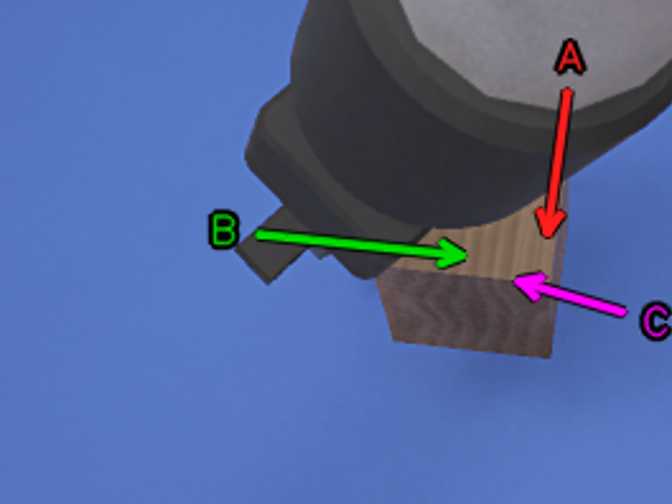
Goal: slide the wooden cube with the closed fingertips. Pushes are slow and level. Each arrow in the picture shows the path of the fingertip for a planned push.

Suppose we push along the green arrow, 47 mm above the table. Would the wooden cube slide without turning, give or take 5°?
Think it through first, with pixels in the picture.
The push goes from [258, 234] to [461, 255].
In the picture, it goes mostly right.
The center of mass is at [479, 241]. Projected to the push's height, it's at [476, 216].
The push's line passes below the center of mass.
Pushing right, below the center of mass, turns it counterclockwise.
Answer: No.
